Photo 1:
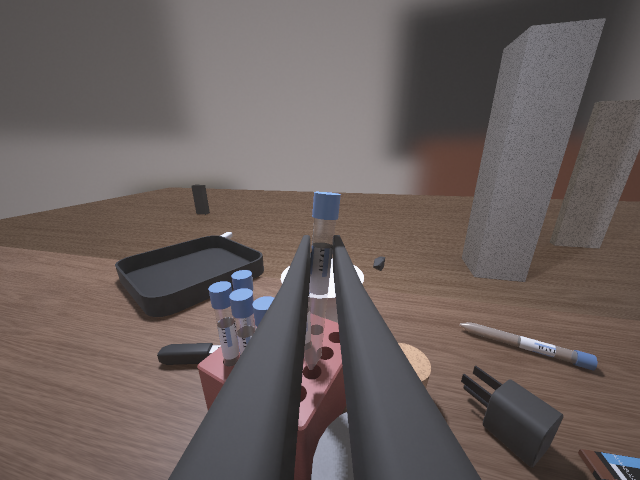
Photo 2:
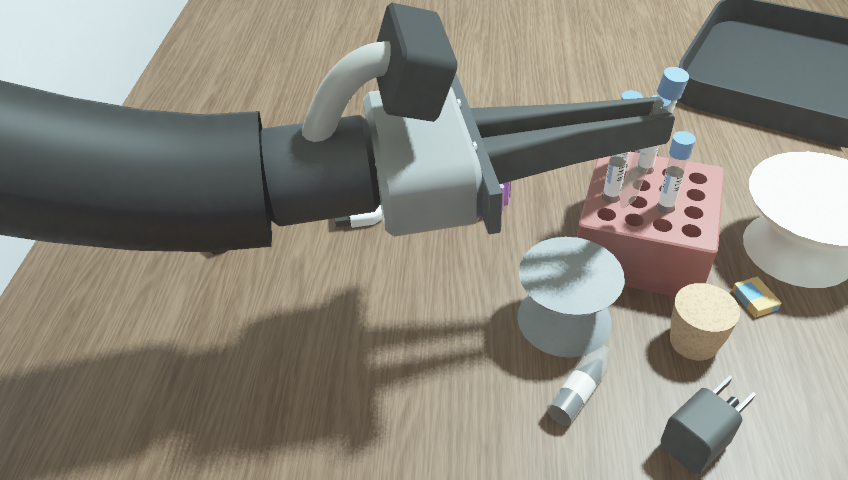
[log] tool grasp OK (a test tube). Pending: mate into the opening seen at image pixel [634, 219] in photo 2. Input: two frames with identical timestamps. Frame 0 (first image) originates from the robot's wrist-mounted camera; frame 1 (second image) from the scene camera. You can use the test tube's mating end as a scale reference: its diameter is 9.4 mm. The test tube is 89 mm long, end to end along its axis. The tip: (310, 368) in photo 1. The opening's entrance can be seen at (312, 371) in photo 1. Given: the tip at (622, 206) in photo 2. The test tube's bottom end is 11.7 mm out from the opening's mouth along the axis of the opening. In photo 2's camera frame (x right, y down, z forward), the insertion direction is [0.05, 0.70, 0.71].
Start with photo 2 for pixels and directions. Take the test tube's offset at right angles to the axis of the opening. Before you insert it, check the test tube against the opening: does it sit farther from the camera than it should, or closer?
Closer

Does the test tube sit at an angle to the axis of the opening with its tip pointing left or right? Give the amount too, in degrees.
7° left

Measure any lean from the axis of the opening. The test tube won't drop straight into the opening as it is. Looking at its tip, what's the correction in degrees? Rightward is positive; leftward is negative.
+7°

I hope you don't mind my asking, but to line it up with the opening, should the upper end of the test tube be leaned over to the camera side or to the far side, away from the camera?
Far side

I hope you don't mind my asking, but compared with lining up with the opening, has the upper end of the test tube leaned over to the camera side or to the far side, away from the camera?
Camera side
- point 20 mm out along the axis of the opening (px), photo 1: (311, 343)
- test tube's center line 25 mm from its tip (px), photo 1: (314, 325)
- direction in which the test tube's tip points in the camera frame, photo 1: [-0.09, 0.96, 0.26]
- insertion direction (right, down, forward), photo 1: [0.01, 0.94, 0.35]
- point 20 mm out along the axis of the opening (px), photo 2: (640, 193)
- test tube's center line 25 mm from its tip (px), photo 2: (636, 174)
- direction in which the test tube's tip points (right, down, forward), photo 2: [-0.06, 0.64, 0.77]
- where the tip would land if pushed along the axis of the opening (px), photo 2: (619, 221)
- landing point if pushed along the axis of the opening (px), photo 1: (311, 384)

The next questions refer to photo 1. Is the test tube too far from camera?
No

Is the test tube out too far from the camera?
No
